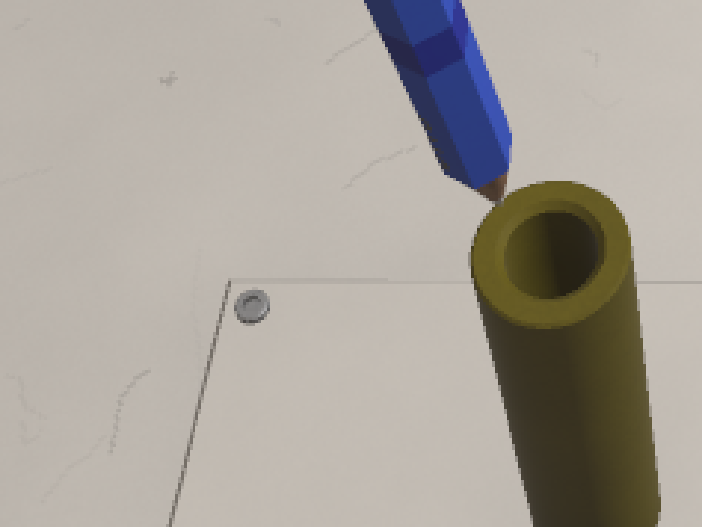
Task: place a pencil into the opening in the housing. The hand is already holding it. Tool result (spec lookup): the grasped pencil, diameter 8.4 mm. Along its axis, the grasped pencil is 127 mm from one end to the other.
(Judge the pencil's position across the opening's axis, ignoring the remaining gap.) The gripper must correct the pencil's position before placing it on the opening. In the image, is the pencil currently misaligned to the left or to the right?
To the left
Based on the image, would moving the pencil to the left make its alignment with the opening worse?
Yes
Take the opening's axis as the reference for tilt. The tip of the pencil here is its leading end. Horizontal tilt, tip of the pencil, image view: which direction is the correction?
Left
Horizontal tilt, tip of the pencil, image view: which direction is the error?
Right
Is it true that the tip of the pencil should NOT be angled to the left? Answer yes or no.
no
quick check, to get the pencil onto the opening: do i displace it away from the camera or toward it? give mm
toward the camera, 3.4 mm
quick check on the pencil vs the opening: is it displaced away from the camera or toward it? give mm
away from the camera, 3.4 mm
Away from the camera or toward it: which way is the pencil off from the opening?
away
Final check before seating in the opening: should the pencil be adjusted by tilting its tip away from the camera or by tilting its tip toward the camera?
It should be adjusted by tilting its tip 3° toward the camera.
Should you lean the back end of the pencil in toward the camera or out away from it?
away
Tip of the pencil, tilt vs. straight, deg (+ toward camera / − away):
-3°
